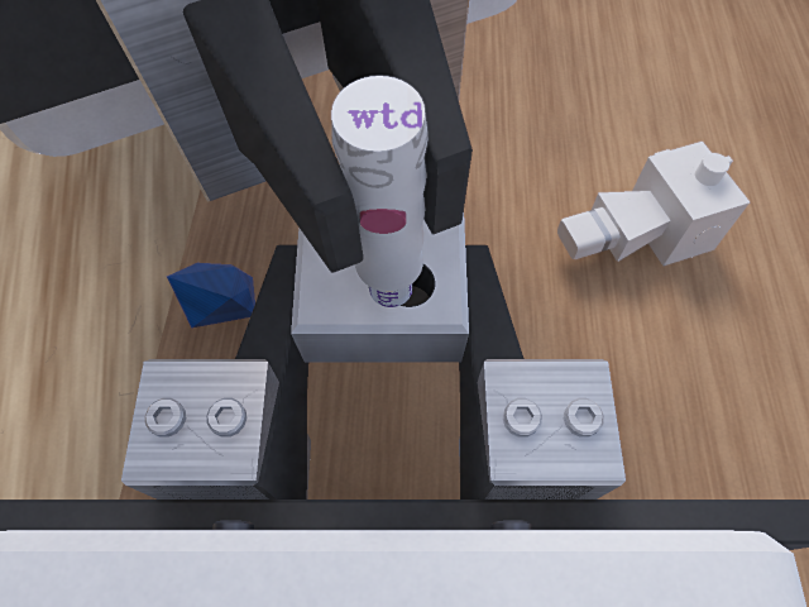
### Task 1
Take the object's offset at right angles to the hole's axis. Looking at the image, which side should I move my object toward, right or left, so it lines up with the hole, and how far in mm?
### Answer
Right, 3.0 mm
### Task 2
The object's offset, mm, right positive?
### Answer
-3.0 mm
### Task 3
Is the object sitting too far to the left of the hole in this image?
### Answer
Yes
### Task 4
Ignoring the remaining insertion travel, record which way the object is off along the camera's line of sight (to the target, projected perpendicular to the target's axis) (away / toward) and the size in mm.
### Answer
Toward, 1.0 mm
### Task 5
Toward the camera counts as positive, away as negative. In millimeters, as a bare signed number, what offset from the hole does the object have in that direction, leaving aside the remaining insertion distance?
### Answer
1.0
